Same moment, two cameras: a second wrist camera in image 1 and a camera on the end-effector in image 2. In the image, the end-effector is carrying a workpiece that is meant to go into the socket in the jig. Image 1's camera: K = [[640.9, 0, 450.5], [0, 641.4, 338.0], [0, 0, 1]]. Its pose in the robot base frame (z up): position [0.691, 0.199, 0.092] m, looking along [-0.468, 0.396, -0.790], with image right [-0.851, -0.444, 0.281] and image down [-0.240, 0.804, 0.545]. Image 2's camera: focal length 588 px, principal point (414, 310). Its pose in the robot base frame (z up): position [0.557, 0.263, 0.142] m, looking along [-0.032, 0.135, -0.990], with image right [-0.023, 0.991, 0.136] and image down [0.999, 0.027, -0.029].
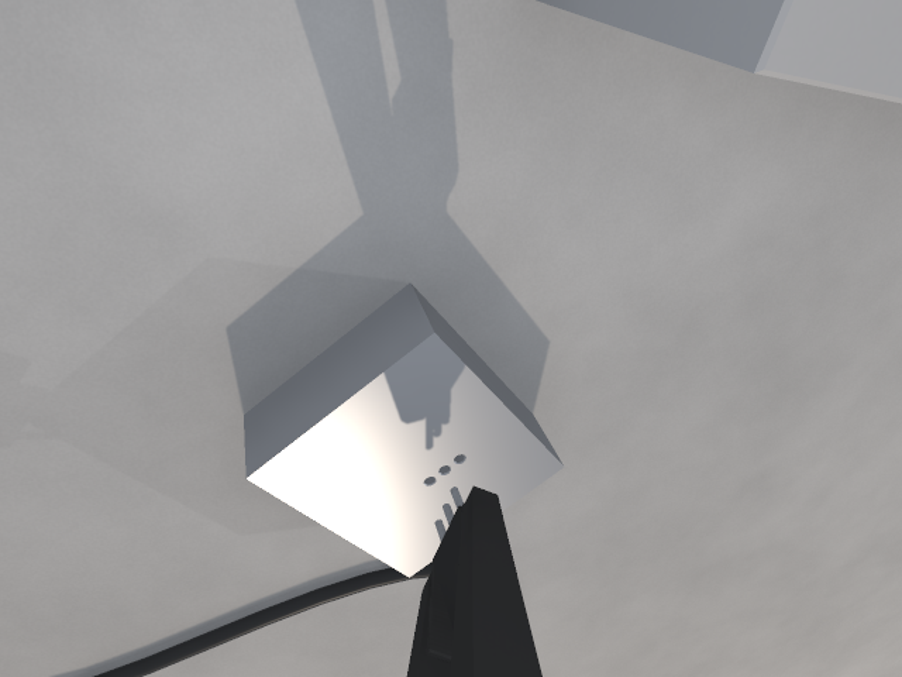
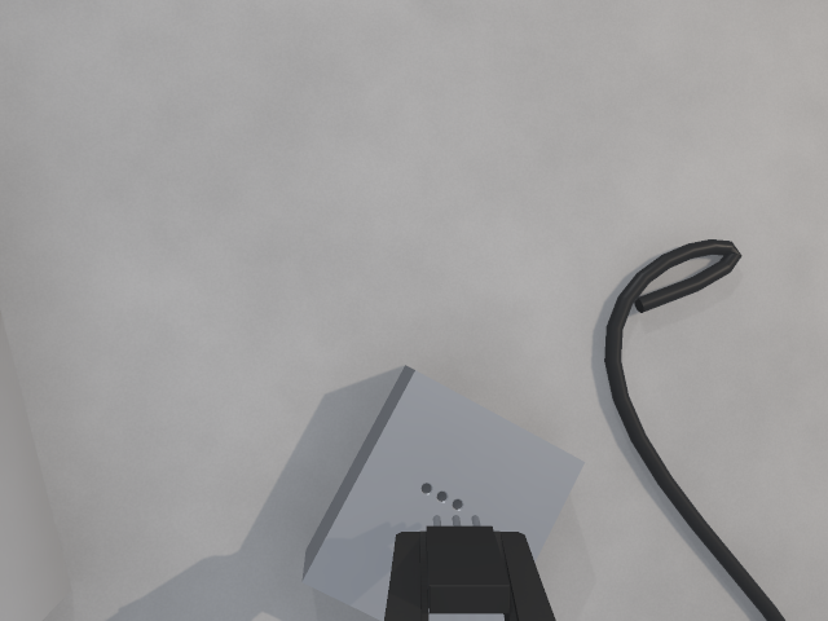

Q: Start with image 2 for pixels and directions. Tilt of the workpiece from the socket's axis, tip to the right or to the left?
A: right
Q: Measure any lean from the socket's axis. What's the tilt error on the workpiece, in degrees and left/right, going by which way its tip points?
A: 8° right
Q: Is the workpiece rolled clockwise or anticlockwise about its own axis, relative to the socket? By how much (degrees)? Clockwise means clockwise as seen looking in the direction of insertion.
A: anticlockwise, 29 degrees
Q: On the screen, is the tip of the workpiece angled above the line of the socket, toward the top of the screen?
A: Yes
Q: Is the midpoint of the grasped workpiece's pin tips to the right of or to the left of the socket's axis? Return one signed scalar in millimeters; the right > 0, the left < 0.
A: 1.5
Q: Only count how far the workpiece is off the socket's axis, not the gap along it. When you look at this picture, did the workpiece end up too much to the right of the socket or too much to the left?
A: right
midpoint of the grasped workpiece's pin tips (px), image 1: (446, 506)
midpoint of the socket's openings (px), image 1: (444, 470)
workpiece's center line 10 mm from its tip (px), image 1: (456, 533)
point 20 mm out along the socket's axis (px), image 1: (467, 529)
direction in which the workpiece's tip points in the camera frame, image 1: [-0.24, -0.40, 0.88]
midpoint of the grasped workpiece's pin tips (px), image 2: (456, 518)
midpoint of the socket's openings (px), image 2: (442, 496)
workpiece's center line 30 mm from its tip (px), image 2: (466, 579)
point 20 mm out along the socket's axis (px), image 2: (456, 519)
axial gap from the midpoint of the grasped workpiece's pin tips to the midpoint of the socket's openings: 11.6 mm
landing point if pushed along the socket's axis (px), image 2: (447, 505)
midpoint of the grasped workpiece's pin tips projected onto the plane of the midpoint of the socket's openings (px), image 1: (434, 473)
